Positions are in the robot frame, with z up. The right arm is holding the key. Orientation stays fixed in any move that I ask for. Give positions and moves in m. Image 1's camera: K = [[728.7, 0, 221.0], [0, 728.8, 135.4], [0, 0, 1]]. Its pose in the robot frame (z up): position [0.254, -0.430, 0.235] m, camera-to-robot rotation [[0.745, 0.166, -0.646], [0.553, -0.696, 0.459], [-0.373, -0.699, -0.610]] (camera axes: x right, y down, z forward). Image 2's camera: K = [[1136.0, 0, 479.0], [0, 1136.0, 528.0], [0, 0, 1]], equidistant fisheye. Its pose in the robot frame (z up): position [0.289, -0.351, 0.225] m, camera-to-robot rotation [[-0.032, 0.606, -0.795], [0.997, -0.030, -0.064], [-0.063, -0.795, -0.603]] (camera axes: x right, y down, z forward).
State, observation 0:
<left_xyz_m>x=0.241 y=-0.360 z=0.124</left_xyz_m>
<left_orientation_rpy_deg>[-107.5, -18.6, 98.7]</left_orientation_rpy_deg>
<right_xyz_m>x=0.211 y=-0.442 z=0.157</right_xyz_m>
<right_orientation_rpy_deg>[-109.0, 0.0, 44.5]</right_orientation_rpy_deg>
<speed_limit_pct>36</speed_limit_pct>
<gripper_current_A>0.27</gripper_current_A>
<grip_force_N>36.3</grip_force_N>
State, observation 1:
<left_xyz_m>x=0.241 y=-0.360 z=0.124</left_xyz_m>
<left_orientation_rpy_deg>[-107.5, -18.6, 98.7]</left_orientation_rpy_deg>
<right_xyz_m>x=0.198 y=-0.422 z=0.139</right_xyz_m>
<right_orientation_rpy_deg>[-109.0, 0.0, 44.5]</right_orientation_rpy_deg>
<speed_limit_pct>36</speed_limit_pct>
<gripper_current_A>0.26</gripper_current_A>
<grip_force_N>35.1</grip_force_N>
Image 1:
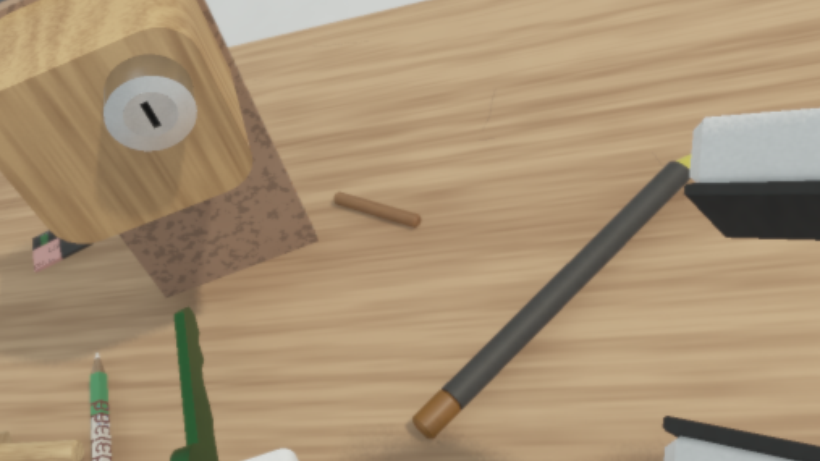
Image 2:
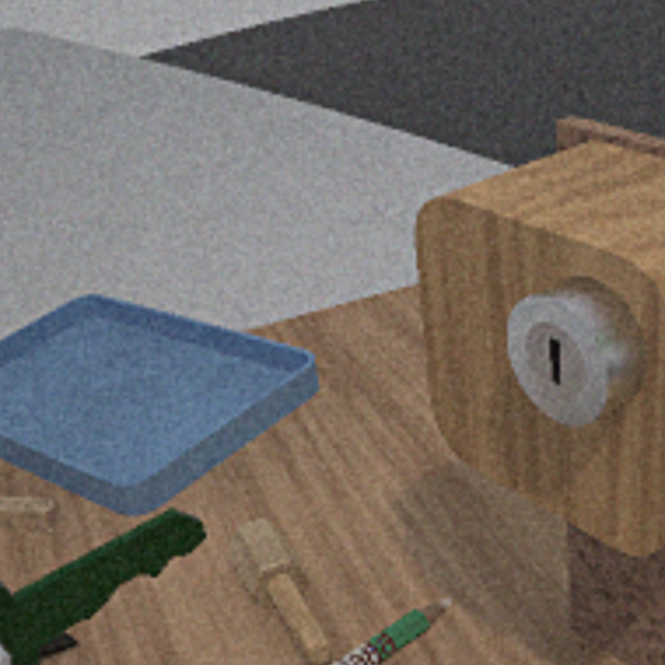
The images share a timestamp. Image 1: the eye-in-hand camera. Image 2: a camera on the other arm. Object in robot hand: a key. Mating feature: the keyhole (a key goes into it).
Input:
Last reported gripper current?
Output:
0.26 A
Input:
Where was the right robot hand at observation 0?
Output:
x=0.211 y=-0.442 z=0.157
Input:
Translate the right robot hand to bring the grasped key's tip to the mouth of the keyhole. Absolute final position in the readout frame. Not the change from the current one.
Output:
x=0.142 y=-0.375 z=0.130
